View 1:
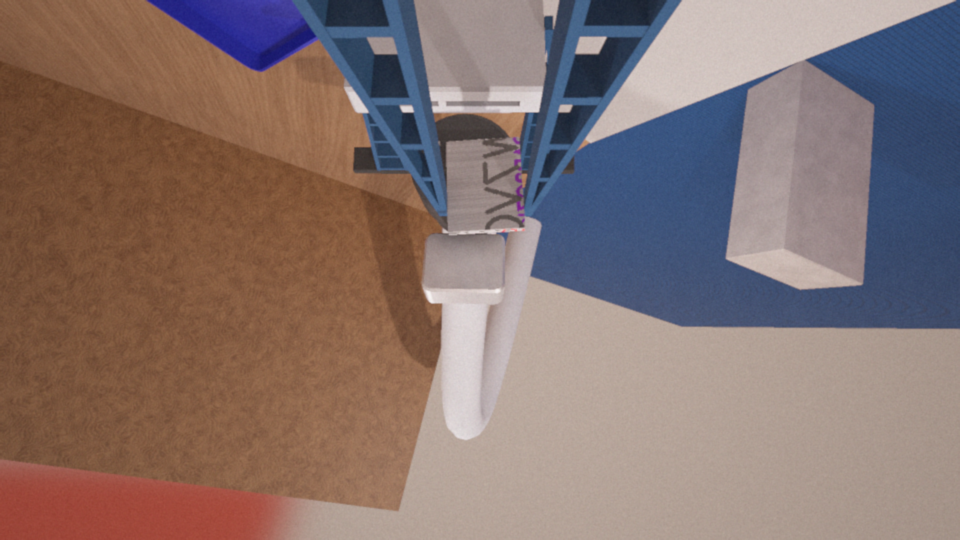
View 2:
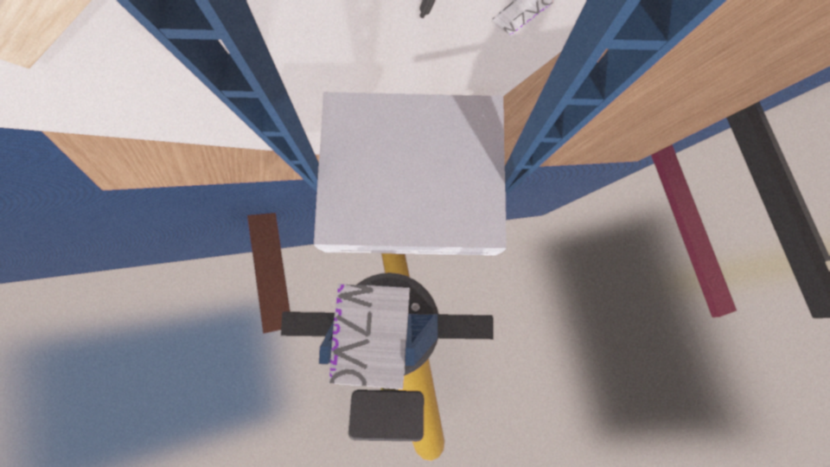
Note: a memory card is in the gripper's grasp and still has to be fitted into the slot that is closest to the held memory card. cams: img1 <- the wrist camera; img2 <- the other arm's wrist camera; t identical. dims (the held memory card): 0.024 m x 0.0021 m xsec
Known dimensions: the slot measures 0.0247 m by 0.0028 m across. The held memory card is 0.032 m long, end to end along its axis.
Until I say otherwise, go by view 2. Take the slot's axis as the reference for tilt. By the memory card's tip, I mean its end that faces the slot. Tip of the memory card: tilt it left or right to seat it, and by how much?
Left by 3°

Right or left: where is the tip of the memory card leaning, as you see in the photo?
right

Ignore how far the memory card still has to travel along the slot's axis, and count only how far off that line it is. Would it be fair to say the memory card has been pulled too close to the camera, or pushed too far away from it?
pulled

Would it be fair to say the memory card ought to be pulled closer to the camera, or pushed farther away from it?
pushed
